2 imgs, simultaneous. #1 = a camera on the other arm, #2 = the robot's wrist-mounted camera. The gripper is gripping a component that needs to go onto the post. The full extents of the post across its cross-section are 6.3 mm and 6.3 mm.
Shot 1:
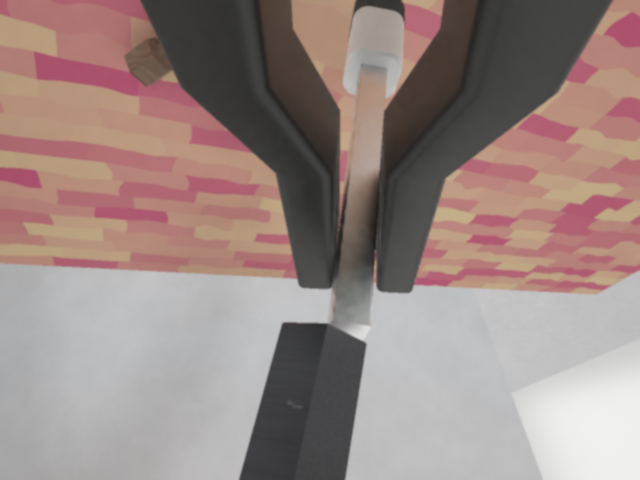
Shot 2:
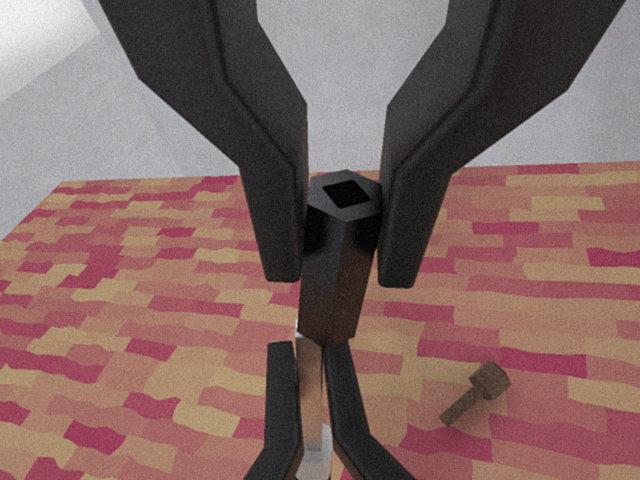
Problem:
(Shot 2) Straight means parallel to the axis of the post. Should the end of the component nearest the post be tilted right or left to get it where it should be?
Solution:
right
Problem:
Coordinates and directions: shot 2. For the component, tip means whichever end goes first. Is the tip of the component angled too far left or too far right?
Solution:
Too far left
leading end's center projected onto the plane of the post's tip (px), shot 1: (323, 326)
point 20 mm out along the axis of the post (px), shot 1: (334, 468)
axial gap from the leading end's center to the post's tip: 0.0022 m
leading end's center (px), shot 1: (321, 339)
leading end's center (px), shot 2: (326, 321)
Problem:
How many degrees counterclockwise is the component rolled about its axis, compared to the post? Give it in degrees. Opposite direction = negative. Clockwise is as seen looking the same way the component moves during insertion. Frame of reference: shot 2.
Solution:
30.6
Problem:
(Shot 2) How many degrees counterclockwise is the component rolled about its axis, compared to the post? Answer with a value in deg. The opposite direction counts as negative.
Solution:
30.6
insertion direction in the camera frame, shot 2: [0.00, 0.73, 0.68]
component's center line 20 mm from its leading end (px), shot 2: (335, 261)
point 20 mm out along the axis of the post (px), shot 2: (307, 268)
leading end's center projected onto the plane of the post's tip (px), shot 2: (326, 327)
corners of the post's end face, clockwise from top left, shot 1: (331, 319), (371, 326), (363, 340), (325, 334)
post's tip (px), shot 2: (309, 326)
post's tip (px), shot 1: (347, 330)
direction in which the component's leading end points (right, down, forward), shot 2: [-0.09, 0.72, 0.68]
